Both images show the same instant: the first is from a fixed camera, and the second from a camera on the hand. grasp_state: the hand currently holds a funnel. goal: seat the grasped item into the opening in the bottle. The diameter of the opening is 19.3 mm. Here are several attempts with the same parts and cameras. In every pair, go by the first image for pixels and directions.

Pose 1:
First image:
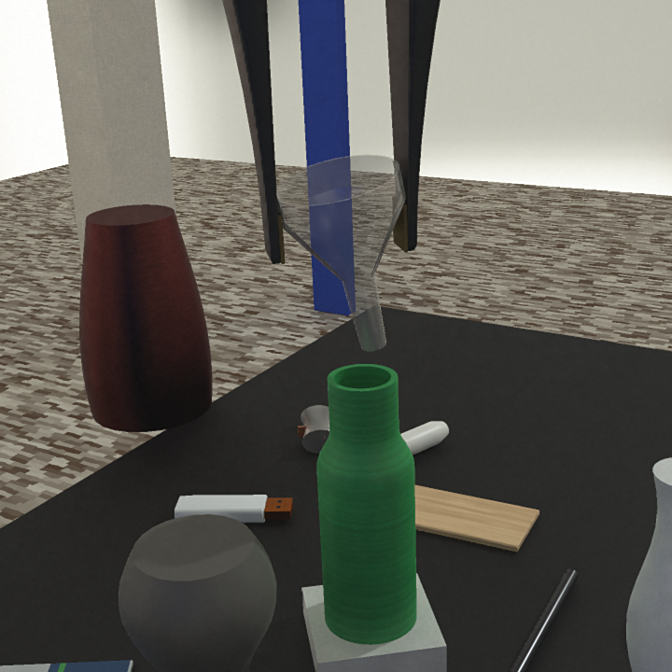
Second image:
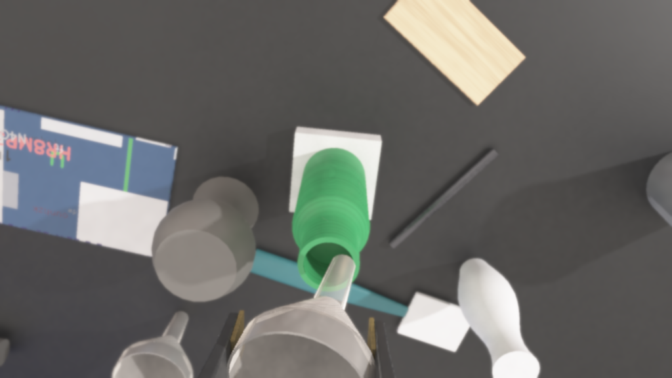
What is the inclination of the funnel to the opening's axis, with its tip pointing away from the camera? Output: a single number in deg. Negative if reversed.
+8

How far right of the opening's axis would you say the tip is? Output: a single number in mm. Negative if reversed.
+4.1

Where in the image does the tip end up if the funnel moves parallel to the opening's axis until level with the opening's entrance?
(374, 369)

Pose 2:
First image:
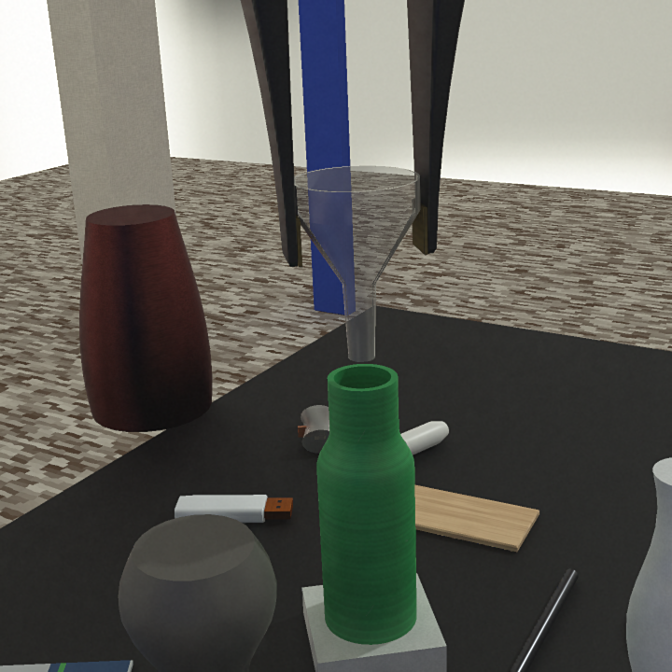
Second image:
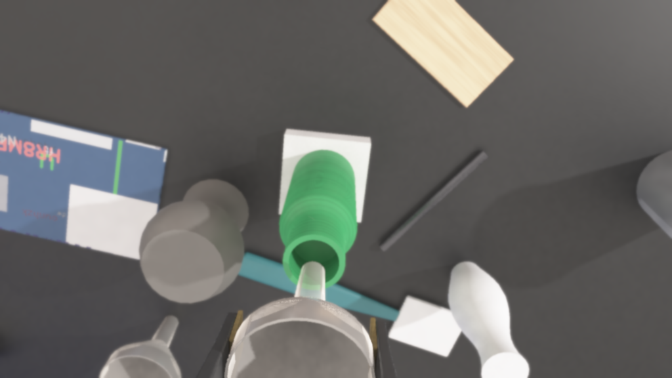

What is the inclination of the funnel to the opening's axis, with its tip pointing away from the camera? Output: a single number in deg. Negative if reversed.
0

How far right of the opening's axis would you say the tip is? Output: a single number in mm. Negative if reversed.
0.0

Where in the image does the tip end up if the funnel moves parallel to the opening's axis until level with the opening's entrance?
(362, 377)

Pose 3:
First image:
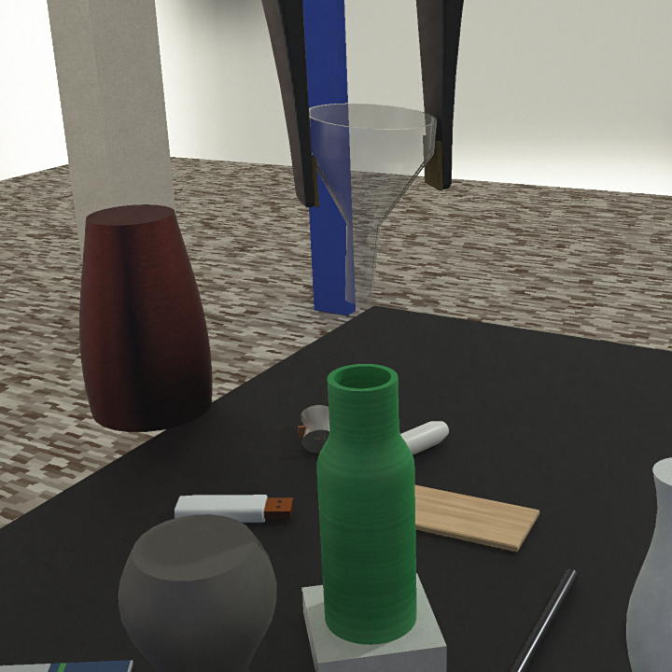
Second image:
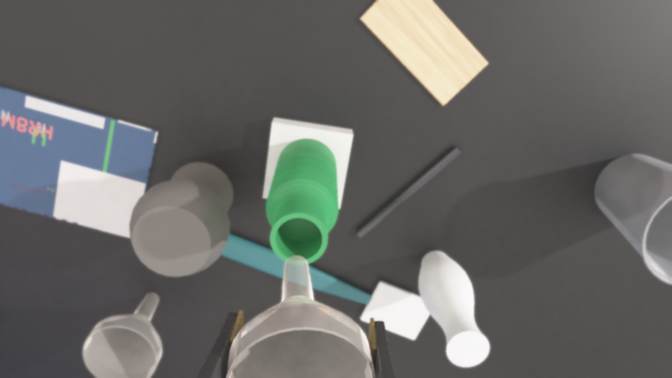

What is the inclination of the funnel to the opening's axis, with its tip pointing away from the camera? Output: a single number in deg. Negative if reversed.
+3

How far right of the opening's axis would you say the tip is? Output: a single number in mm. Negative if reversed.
-0.4

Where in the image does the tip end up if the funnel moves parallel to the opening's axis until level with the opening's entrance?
(361, 374)

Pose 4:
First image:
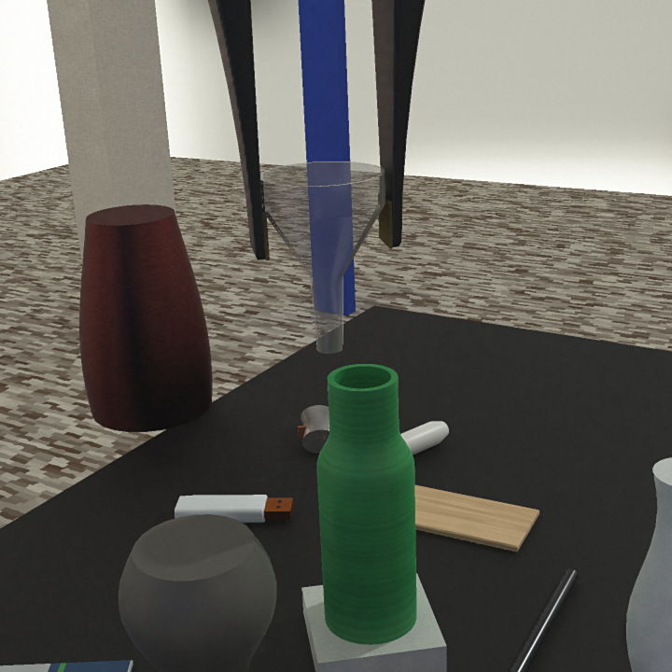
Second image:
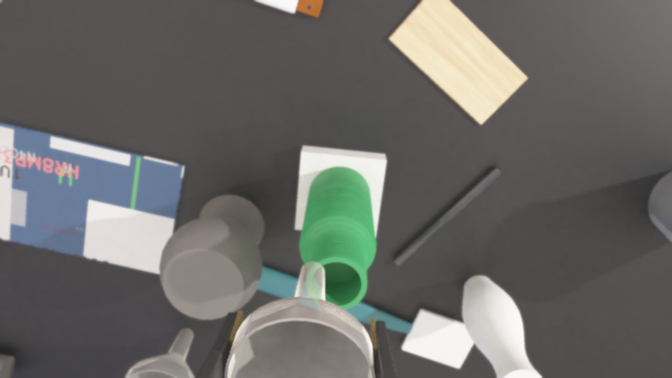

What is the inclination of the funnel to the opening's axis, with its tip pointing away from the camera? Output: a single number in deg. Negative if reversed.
0

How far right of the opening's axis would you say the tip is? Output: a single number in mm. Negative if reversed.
-10.6

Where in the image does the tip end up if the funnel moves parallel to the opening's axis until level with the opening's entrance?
(330, 370)
